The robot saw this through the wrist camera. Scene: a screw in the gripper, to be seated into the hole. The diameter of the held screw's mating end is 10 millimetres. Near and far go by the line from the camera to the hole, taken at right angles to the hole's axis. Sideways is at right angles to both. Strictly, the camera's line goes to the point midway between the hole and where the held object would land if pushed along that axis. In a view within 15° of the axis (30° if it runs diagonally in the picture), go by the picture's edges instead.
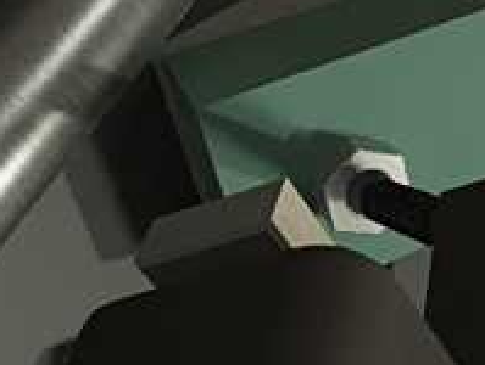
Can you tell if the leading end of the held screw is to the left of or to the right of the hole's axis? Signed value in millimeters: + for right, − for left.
0.8
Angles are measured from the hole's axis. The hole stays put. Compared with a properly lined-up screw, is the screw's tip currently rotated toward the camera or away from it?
The tip is rotated 10° away from the camera.
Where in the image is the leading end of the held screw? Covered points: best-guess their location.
x=379, y=199
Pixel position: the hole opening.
x=368, y=193
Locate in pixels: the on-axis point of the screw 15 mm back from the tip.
x=408, y=211
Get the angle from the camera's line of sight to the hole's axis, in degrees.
33 degrees
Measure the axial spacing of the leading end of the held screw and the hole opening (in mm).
5.5 mm
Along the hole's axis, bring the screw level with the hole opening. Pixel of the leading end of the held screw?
x=369, y=189
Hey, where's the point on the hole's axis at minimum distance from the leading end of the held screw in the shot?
x=378, y=203
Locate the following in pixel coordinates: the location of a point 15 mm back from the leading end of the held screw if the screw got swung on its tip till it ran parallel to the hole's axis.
x=406, y=229
